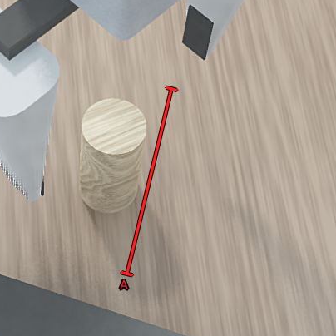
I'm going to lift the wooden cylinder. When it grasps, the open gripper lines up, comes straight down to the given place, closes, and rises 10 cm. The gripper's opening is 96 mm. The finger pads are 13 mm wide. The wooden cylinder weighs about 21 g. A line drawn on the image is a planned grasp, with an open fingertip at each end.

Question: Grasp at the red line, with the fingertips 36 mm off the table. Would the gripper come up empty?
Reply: Yes
